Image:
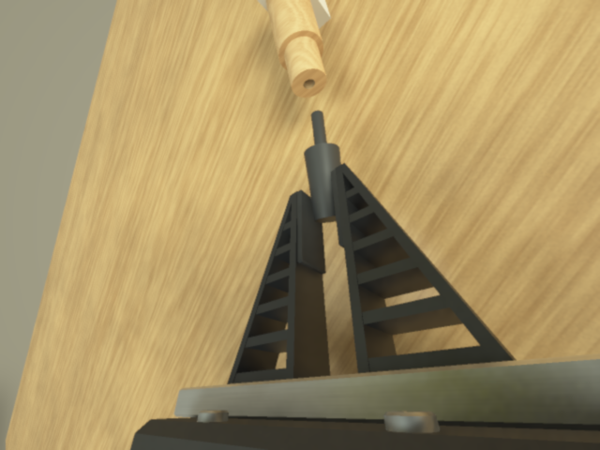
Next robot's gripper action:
Swing the grasped component's tail end 7° right and 3° closer to the camera, pivoting on its tip. Shift the grasped component 5 mm farther from the camera. Then slide it straight in.
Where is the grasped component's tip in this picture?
(317,114)
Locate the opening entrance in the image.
(309,84)
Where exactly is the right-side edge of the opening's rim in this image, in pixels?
(314,82)
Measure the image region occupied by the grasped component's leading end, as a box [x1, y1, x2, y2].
[310, 110, 323, 117]
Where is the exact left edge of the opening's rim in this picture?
(303,86)
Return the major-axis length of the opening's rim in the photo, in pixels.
12
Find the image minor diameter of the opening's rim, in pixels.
9
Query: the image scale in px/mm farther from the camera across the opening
2.2
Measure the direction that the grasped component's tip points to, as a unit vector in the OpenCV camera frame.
[-0.10, -0.98, 0.18]
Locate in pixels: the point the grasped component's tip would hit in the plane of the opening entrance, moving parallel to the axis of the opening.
(306,73)
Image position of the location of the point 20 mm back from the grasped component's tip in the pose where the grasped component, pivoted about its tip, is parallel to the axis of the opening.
(332,172)
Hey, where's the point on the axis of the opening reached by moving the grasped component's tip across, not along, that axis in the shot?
(319,123)
